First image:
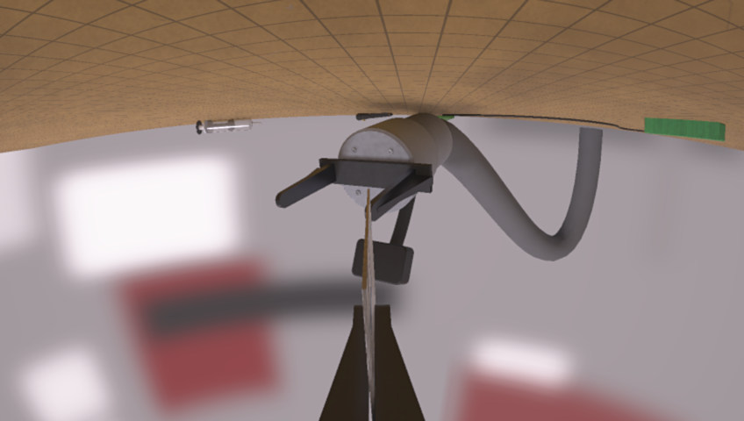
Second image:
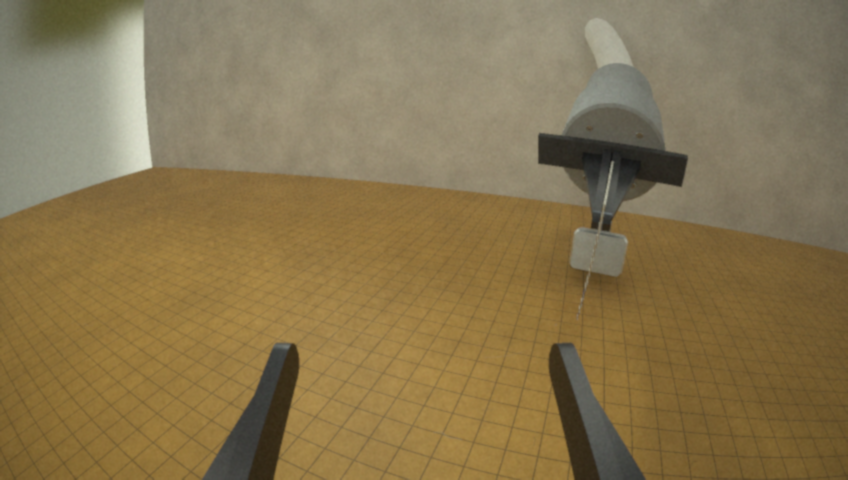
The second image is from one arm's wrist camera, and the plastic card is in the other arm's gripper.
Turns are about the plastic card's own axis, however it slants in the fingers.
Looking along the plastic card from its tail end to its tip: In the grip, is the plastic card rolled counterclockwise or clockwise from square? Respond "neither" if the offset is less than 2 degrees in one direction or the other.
counterclockwise

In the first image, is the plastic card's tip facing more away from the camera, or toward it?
away

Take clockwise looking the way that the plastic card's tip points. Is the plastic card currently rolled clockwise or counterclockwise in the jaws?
counterclockwise

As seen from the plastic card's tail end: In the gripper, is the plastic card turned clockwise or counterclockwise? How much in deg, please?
3 degrees counterclockwise
